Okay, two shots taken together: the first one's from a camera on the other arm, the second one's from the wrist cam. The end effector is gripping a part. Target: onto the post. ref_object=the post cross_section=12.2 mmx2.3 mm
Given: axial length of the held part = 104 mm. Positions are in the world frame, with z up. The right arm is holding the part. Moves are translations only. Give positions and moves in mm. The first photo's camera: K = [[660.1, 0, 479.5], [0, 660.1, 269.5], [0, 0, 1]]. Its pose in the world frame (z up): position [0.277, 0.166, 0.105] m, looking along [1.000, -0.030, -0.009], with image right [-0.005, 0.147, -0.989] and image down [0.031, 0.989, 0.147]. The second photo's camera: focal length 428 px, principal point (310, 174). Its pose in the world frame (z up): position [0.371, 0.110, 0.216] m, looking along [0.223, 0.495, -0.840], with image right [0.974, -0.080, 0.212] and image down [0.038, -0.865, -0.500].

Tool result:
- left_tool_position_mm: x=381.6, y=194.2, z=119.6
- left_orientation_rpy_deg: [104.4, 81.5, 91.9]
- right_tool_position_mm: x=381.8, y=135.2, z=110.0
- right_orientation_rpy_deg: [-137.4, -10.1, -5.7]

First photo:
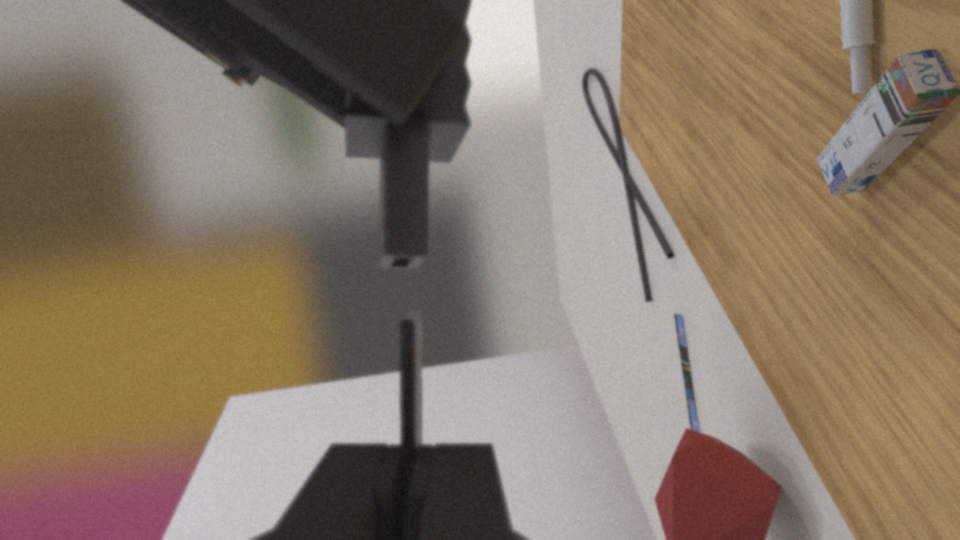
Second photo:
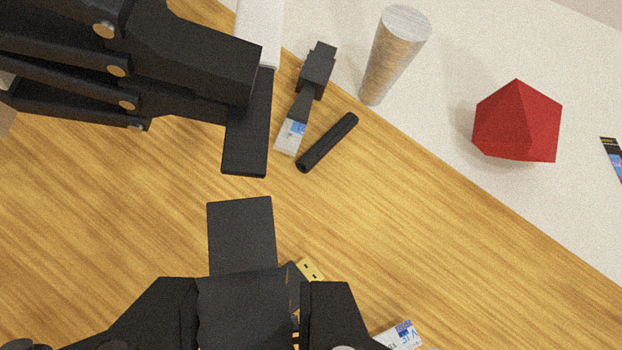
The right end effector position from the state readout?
x=381.8, y=135.2, z=110.0
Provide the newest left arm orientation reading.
[104.4, 81.5, 91.9]
